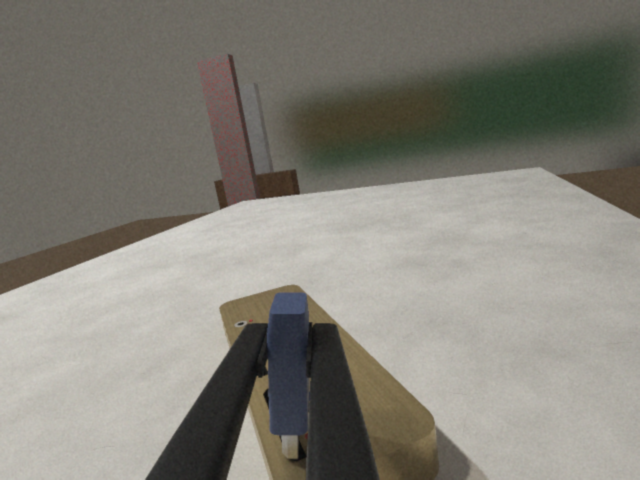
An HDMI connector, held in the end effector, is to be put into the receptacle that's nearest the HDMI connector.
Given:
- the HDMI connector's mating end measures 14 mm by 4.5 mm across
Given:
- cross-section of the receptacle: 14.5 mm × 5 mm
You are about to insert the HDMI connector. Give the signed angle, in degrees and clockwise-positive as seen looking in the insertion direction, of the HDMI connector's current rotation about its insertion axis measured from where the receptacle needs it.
+20°
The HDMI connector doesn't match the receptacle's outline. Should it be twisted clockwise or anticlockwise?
anticlockwise
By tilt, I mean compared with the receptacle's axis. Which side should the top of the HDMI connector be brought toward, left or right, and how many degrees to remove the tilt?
Left, 9°
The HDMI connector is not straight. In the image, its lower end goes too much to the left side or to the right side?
left
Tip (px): (291, 441)
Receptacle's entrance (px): (291, 443)
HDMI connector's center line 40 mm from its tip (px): (289, 312)
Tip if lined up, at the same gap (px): (290, 441)
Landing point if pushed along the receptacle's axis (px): (291, 443)
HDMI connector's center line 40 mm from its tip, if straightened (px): (265, 317)
